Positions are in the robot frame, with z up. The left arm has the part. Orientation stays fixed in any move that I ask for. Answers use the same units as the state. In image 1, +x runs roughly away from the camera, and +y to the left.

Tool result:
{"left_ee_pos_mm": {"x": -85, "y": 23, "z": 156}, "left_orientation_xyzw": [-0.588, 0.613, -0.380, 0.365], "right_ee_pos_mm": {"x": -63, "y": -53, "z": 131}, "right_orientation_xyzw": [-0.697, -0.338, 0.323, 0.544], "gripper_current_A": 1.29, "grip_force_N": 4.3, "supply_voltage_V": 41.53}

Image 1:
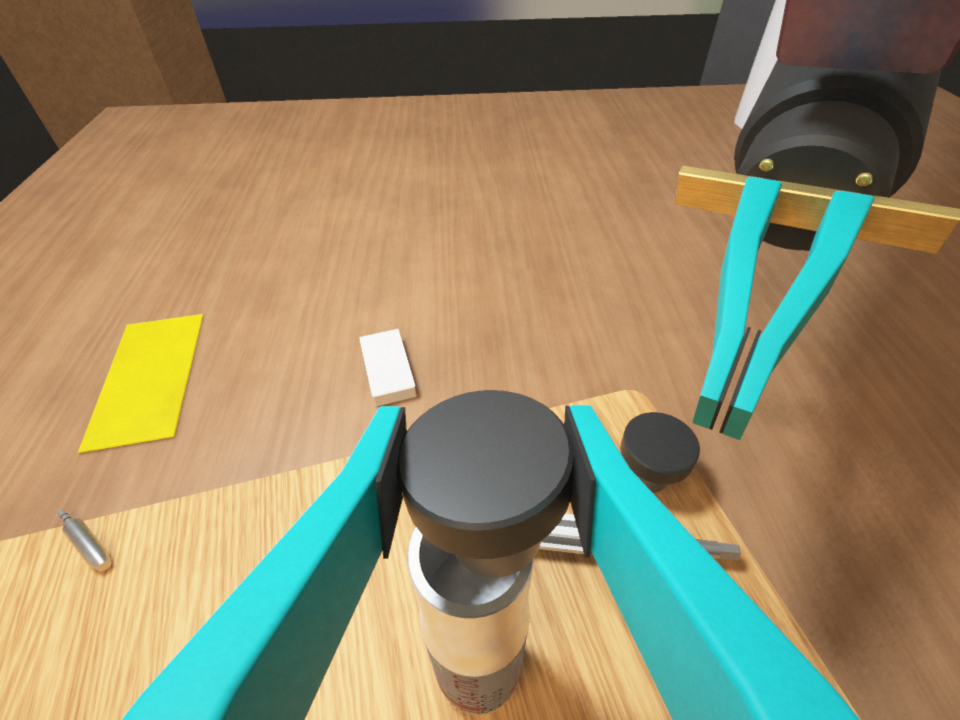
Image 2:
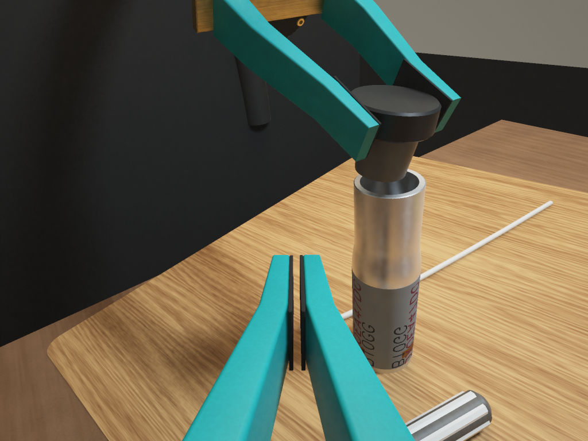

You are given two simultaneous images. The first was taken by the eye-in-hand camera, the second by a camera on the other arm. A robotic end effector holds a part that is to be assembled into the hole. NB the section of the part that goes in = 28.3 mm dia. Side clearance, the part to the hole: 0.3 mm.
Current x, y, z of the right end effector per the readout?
{"x": -63, "y": -53, "z": 131}
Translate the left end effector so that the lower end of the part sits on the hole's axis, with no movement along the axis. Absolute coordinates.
{"x": -85, "y": 30, "z": 156}
